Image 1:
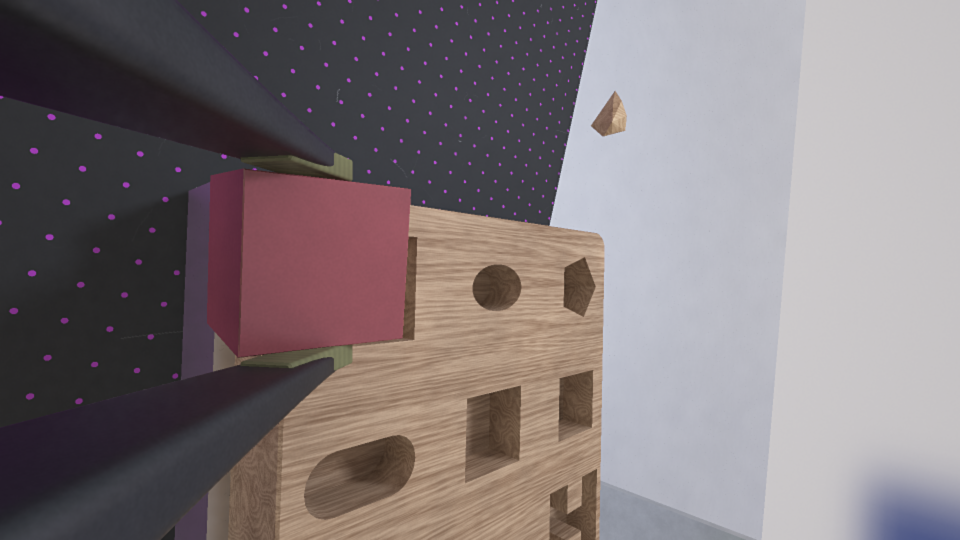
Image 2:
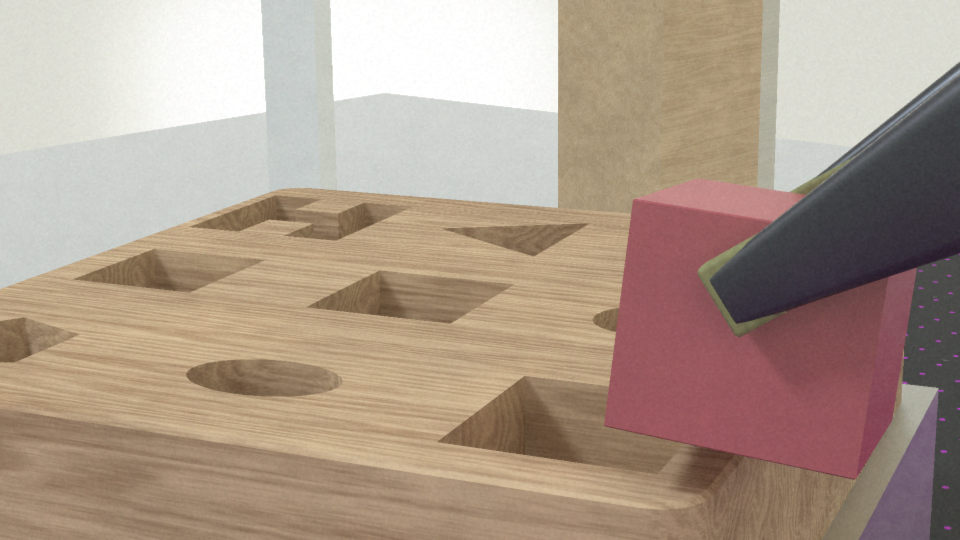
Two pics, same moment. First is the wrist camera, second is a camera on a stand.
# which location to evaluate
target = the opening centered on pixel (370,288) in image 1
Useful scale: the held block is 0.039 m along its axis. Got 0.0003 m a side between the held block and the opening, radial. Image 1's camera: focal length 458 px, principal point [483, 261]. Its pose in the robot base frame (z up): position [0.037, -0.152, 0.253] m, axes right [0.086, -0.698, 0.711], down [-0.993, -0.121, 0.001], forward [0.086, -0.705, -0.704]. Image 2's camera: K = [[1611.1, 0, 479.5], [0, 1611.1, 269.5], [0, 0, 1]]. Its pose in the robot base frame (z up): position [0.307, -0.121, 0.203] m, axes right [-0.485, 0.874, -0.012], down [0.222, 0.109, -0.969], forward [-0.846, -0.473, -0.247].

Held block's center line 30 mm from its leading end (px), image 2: [778, 259]
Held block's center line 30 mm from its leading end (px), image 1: [320, 261]
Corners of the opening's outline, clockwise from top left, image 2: [436, 442], [524, 375], [724, 400], [657, 474]
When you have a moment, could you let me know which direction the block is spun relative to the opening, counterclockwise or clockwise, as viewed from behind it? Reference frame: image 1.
Counterclockwise
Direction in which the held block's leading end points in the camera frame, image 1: [-0.64, -0.10, 0.76]
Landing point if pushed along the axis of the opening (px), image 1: [275, 251]
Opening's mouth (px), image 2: [585, 420]
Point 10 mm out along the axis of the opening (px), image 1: [385, 289]
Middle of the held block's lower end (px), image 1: [285, 251]
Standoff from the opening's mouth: 8.3 mm
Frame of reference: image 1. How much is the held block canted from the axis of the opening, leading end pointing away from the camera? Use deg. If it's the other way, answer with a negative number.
5
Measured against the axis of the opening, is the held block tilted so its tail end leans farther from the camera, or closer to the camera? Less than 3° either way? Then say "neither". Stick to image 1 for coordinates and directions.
Closer
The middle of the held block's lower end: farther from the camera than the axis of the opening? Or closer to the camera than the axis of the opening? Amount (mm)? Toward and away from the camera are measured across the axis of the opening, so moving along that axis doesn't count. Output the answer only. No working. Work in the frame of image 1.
Closer, 36.7 mm
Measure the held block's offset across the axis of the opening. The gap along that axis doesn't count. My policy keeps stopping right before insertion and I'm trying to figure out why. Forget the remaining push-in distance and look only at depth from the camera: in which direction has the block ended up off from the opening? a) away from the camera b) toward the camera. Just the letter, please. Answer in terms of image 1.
b
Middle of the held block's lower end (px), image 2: [753, 424]
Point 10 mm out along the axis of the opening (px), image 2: [585, 371]
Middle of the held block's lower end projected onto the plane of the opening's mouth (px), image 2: [752, 468]
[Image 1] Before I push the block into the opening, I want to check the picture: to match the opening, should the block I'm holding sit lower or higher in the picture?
lower
